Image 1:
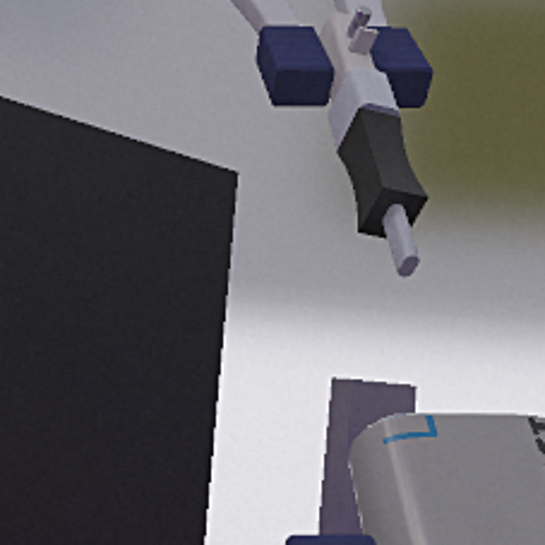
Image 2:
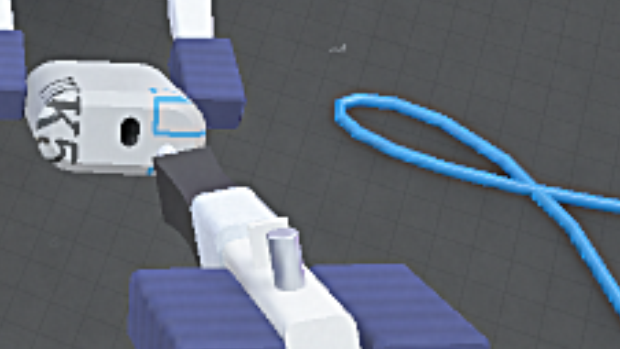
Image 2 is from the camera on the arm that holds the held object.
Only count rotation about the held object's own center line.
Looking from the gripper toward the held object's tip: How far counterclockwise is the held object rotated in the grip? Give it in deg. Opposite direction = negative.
+12
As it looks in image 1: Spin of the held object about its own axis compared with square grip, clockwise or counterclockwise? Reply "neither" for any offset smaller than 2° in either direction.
clockwise
